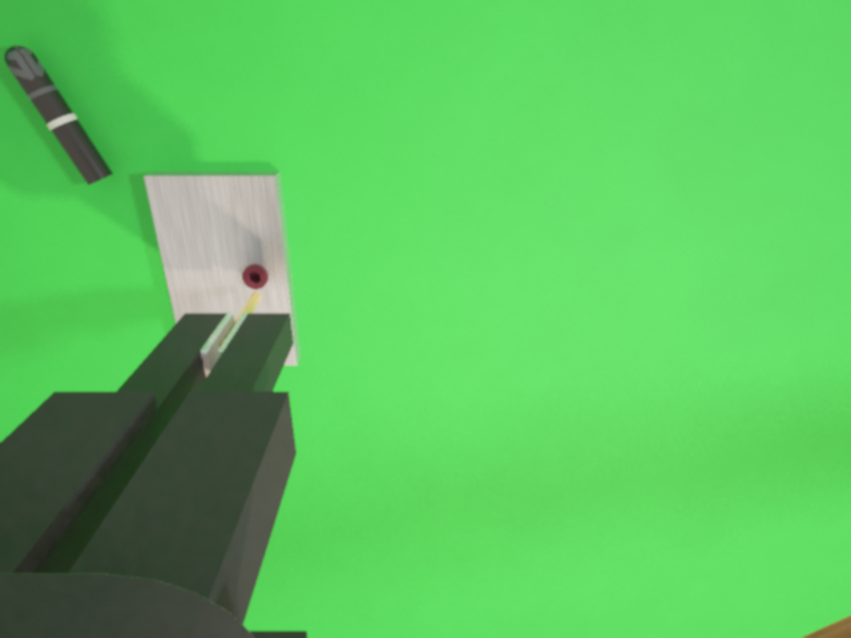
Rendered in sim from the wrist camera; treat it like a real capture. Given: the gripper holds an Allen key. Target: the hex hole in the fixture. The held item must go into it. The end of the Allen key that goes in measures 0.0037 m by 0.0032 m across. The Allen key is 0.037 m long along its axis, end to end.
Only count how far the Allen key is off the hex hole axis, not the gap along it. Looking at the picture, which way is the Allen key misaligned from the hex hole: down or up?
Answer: Down
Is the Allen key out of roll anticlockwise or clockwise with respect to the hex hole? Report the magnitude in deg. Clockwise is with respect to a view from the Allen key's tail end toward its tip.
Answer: Hard to tell from this view: somewhere between 16 deg clockwise and 17 deg anticlockwise. A closer look or another angle would help.
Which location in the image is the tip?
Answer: (256, 295)
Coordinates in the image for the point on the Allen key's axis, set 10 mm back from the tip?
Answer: (249, 308)
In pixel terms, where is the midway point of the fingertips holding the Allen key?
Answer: (240, 327)
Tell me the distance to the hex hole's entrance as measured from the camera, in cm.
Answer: 21.8 cm
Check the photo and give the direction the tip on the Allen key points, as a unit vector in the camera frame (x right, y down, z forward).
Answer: [0.00, -0.47, 0.88]
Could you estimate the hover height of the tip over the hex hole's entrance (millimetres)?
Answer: 7.7 mm
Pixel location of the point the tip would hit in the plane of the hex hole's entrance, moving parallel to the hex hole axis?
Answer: (262, 287)
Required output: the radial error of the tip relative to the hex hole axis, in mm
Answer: 4.4 mm
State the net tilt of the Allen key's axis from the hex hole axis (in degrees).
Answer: 2 deg
